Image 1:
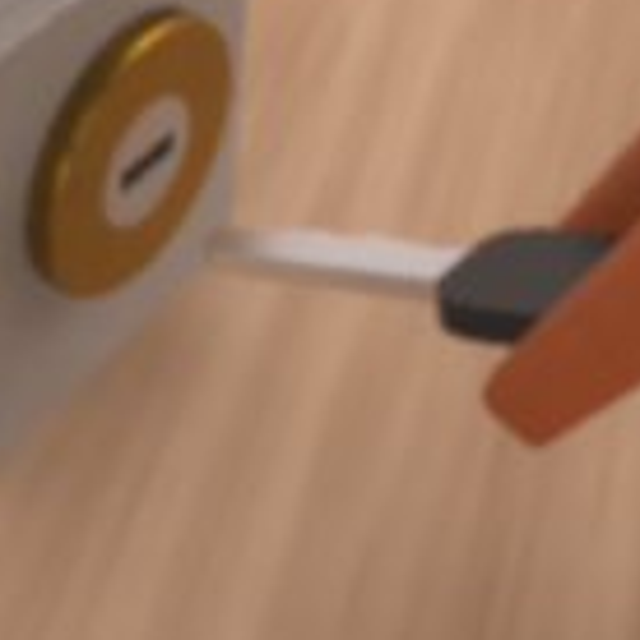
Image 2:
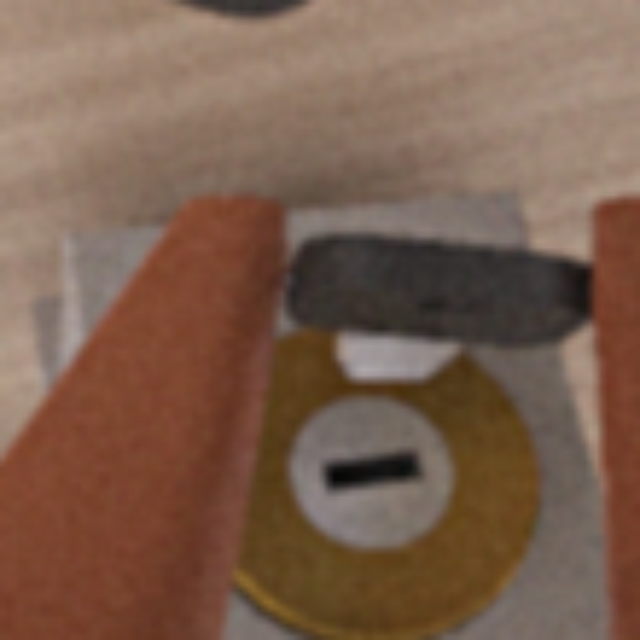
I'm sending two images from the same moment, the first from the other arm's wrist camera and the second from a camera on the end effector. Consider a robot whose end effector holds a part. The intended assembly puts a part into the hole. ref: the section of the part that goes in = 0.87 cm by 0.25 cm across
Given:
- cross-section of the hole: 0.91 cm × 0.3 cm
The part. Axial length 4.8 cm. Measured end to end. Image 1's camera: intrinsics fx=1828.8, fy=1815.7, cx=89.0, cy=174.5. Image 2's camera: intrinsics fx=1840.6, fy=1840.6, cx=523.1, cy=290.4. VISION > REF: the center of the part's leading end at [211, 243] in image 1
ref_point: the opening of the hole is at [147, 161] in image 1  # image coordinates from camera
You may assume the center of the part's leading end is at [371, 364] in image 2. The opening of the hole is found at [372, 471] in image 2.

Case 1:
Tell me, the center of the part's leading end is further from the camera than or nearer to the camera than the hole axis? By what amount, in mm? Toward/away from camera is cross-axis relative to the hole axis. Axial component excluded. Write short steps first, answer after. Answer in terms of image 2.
Image 2: tip at [371, 364], hole at [372, 471]
Image 1: tip at [211, 243], hole at [147, 161]
Let g be the gap along the axis, d the offset away from image 2's camera, and s the offset to the right in image 2
s ≈ -3.5 mm
In image 2 it looks 8.7 mm out along the axis: 0.42 g + 0.91 d + 0.02 s = 8.7
In image 1 it looks 9.6 mm out along the axis: 0.9 g + 0.11 d - 0.42 s = 9.6
Solving: g = 8.3 mm, d = 5.8 mm
Answer: further, 5.8 mm

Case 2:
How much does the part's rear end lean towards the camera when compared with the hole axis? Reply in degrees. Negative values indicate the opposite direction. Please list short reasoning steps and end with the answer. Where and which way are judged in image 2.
Tip at [371, 364]
30 mm back along its center line: [420, 312]
If it were straight, that would be at [435, 186]
The difference has a component of 110.5 px nearer to the camera
At about 11.52 px/mm, that's 110.5 / 11.52 = 9.6 mm
Its rear end leans asin(9.6 / 30) = 19° that way, so its tip points further from the camera
Answer: +19

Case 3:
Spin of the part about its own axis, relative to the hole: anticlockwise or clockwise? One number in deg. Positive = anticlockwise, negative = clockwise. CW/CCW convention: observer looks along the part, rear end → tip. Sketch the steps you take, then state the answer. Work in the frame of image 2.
Across its tip, its midline runs from [356, 362] to [385, 365]
Matched to the hole, that would run from [356, 366] to [385, 361]
So it's rolled about 14° clockwise
Answer: -14
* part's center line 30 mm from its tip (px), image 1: [484, 278]
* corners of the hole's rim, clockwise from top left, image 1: [120, 174], [173, 128], [172, 150], [120, 196]
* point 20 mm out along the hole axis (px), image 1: [313, 242]
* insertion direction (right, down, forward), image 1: [-0.80, -0.40, 0.46]
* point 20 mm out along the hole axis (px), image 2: [411, 375]
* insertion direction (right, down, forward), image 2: [-0.23, 0.48, 0.85]
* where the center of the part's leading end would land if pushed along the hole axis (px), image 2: [356, 404]
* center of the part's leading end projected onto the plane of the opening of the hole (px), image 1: [145, 210]
